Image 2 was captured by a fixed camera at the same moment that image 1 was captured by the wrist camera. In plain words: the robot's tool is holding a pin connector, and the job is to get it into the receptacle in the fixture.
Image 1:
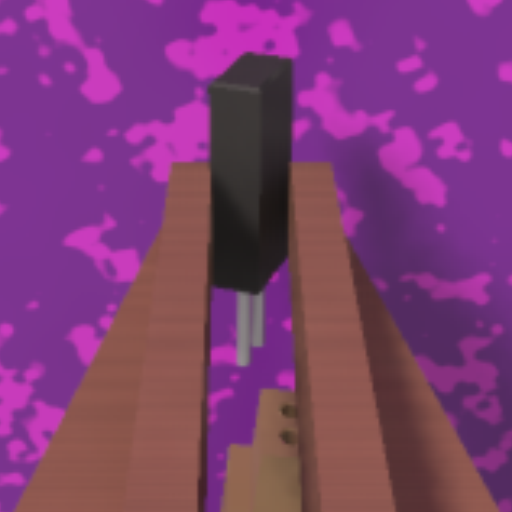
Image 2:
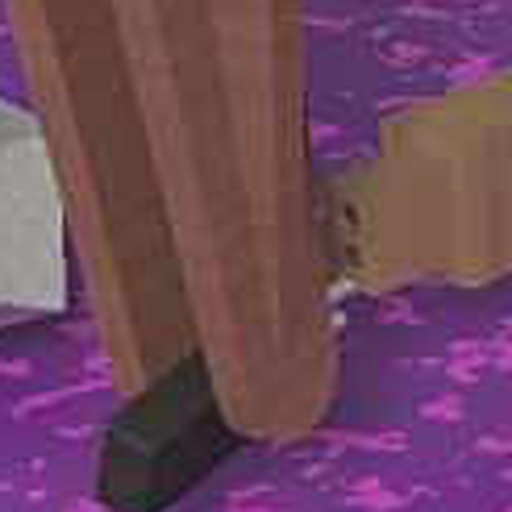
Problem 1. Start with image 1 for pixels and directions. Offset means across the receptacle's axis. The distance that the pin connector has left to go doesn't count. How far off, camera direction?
2.2 mm too far from the camera.
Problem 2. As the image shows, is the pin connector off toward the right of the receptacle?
No
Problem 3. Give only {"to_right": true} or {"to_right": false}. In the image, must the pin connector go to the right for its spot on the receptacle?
{"to_right": true}
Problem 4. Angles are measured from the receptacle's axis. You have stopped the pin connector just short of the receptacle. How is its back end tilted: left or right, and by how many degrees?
Left, 7°
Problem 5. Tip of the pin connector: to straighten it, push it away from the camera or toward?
Away
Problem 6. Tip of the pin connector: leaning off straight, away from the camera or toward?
Toward
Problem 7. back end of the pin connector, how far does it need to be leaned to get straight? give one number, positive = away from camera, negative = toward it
-8°
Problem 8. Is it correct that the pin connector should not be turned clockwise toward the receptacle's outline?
Yes
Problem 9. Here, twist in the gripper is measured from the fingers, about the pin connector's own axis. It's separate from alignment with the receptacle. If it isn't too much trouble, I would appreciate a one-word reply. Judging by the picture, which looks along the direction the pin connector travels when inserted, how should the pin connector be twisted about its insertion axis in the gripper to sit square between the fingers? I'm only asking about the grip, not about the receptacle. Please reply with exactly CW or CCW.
CCW
